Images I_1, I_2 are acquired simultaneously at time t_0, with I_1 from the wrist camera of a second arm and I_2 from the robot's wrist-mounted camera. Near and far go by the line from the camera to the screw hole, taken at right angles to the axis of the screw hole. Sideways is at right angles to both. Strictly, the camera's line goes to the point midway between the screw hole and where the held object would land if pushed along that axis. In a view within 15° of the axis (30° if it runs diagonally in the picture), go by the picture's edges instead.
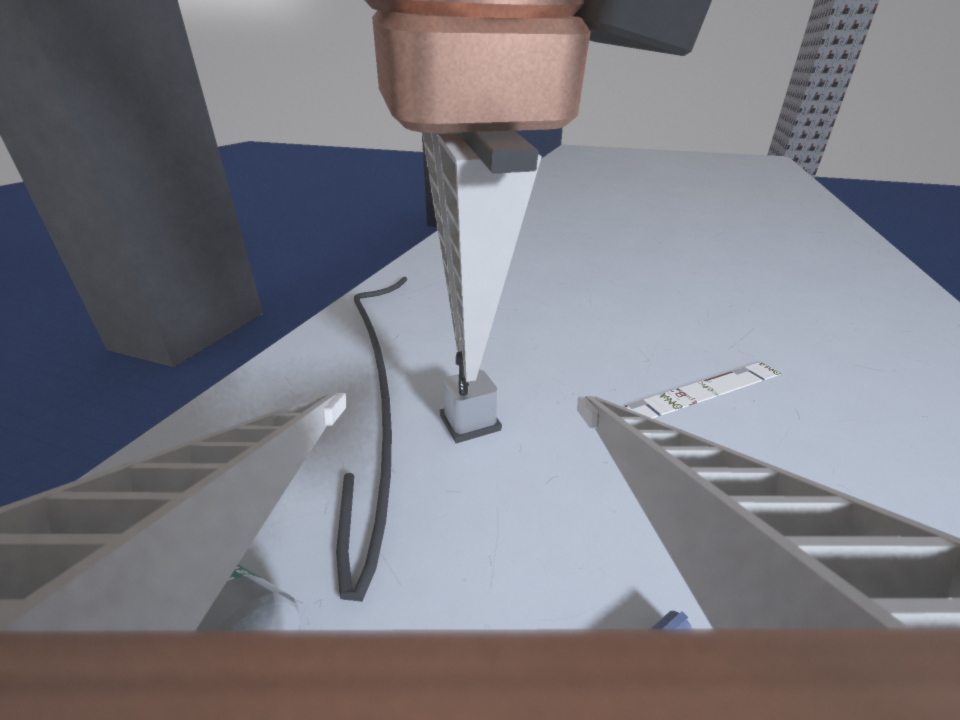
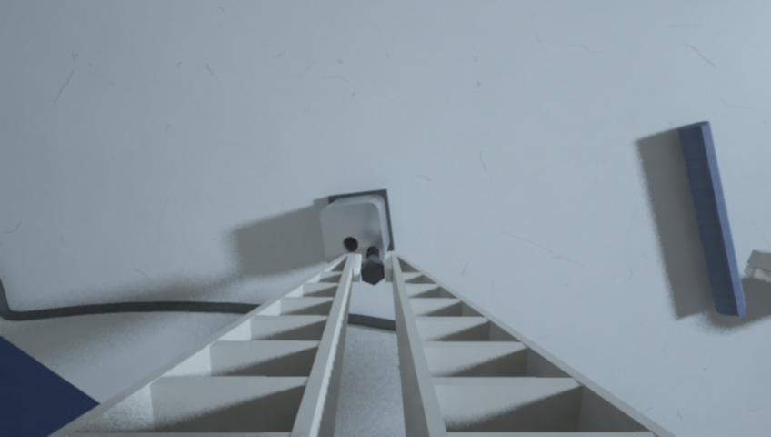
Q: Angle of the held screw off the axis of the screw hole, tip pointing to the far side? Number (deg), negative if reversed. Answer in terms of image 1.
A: 7
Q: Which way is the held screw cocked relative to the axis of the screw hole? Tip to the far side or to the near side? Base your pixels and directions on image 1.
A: far side
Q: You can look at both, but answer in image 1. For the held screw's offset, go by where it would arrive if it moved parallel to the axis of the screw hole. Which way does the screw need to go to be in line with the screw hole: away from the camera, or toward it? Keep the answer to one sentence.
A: It needs to go away from the camera.
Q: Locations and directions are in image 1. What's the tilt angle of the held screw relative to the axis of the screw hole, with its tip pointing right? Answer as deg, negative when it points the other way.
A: -1
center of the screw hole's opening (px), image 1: (463, 384)
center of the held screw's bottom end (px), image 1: (463, 392)
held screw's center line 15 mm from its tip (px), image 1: (463, 371)
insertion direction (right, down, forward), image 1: [0.00, 0.85, 0.53]
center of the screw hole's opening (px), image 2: (350, 244)
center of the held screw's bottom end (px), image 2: (372, 251)
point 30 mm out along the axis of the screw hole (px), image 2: (333, 268)
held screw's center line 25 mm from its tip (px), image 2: (372, 272)
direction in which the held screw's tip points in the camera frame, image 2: [-0.03, -0.21, 0.98]
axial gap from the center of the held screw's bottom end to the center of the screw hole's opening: 1 mm
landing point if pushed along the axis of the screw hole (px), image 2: (373, 250)
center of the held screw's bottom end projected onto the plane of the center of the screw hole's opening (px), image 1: (463, 394)
